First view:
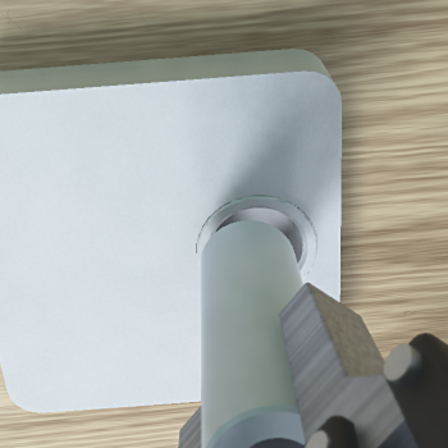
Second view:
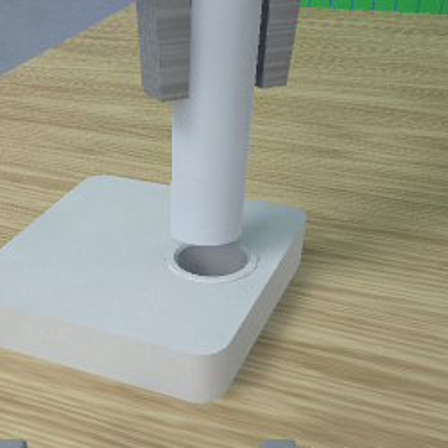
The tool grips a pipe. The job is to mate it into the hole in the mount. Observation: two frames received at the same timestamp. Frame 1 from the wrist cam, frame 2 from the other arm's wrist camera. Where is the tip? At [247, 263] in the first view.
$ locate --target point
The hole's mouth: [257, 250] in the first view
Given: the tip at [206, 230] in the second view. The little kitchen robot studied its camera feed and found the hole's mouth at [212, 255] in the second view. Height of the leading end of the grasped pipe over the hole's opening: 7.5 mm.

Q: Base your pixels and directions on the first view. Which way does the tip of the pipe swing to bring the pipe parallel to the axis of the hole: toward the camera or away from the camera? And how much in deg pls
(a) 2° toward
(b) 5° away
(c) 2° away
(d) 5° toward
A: d
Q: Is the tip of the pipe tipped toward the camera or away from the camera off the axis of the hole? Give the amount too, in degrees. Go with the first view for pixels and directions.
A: Away, 5°
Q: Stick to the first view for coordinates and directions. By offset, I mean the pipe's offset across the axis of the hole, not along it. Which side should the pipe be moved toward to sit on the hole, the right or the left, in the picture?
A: right
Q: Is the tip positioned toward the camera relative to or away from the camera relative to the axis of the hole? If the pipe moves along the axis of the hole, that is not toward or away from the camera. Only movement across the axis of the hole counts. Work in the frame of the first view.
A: Toward
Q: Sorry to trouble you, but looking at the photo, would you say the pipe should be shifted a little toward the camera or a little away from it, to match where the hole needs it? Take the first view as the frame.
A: away
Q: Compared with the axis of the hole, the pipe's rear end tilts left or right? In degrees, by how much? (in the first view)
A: 0°
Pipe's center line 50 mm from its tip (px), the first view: [268, 409]
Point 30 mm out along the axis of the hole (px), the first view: [271, 330]
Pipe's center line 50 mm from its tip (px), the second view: [215, 48]
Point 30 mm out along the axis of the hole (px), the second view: [215, 162]
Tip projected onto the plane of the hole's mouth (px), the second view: [205, 252]
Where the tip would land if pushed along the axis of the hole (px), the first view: [245, 246]
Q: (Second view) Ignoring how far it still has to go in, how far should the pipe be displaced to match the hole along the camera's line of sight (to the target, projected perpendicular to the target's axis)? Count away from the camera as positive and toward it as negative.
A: -2.3 mm
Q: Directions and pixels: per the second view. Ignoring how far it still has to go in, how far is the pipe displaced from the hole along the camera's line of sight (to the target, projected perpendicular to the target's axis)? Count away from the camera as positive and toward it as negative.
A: +2.3 mm
